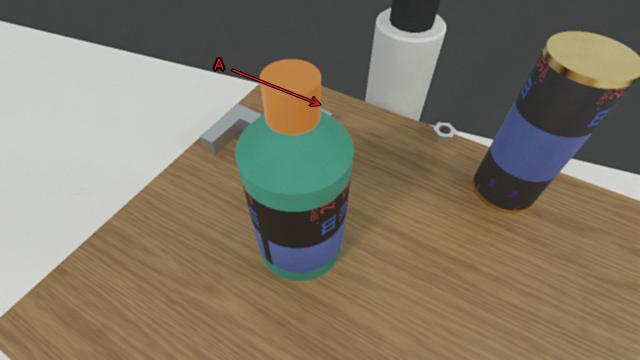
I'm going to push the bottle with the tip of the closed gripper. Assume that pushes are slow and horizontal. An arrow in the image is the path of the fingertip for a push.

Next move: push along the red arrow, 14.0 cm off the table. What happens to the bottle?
It starts to tip over.
